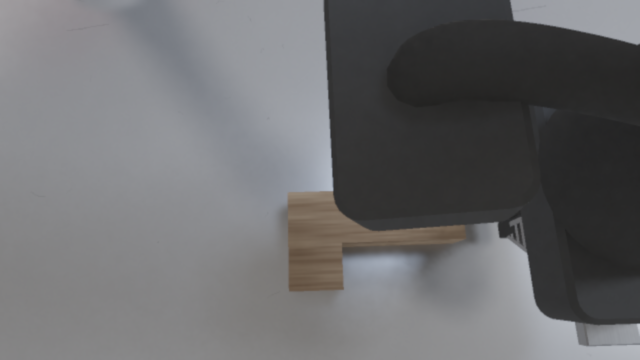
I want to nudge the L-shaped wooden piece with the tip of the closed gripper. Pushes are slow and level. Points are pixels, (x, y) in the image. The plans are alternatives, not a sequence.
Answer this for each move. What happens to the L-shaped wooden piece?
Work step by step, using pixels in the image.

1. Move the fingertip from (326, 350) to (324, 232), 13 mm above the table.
Center of mass: (361, 228)
Looking along the push, its line passes 21 mm left of the center of mass.
Pushing on the left turns it clockwise.
Answer: It slides, and turns clockwise by about 30° (seen from above).

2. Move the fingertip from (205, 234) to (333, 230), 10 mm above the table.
Center of mass: (361, 228)
The line of the push goes through the center of mass.
That leaves almost no lever to turn it.
Answer: It slides along with almost no turn.

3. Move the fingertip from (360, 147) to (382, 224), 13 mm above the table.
Center of mass: (361, 228)
Looking along the push, its line passes 11 mm left of the center of mass.
Pushing on the left turns it clockwise.
Answer: It slides, and turns clockwise by about 25° (seen from above).
